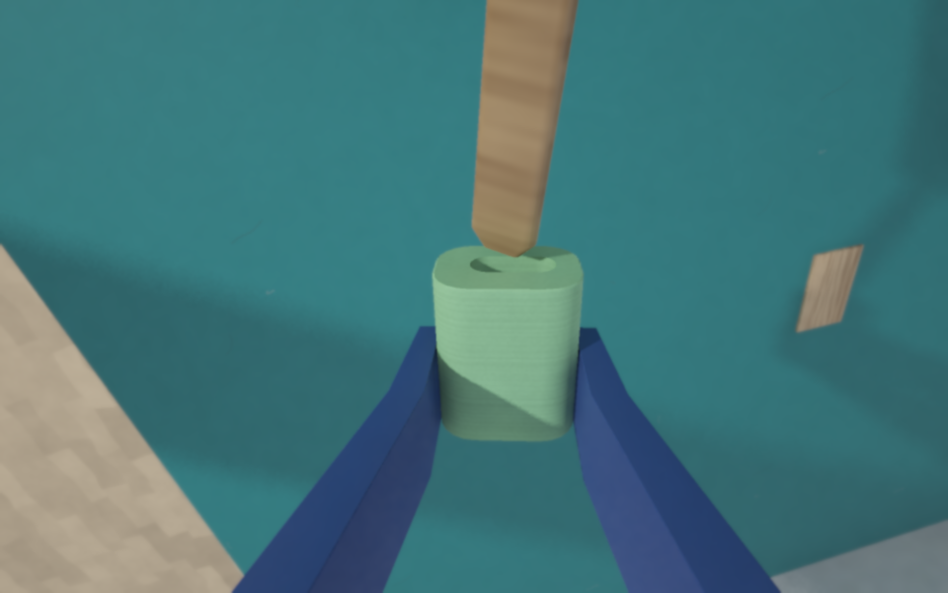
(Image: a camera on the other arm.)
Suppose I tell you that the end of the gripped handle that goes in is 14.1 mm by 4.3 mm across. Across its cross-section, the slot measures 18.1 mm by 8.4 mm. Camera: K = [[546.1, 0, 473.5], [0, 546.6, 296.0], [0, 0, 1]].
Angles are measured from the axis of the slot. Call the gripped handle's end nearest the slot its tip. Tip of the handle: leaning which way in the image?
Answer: Left

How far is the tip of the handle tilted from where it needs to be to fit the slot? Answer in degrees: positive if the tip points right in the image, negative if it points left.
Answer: -5°

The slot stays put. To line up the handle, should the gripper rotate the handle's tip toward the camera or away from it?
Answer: Rotate the tip 17° toward the camera.

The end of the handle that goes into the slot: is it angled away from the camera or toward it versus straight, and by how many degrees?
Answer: Away from the camera, 17°

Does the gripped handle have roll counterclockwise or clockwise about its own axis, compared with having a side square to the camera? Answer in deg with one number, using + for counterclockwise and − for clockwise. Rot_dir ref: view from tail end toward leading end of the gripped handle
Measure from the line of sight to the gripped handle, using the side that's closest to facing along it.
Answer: -20

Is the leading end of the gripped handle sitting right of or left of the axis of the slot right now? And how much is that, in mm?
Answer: Left, 2.3 mm

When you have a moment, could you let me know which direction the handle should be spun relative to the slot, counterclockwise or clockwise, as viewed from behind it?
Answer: Counterclockwise

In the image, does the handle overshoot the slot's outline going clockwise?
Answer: Yes.

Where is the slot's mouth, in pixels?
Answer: (512, 264)

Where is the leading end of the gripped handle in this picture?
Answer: (502, 249)

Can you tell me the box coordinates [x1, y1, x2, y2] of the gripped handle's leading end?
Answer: [483, 240, 521, 257]

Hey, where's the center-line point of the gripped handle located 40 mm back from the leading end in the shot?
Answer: (525, 50)

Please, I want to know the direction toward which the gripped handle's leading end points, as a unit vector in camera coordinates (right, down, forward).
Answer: [-0.06, 0.72, 0.69]

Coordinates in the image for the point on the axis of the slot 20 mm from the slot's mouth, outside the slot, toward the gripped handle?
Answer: (513, 169)

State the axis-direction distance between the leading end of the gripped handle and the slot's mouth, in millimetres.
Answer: 3.3 mm

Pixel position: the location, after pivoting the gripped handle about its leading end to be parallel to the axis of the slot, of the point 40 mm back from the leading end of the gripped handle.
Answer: (502, 36)

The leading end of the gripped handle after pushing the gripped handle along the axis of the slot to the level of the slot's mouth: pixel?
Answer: (502, 263)
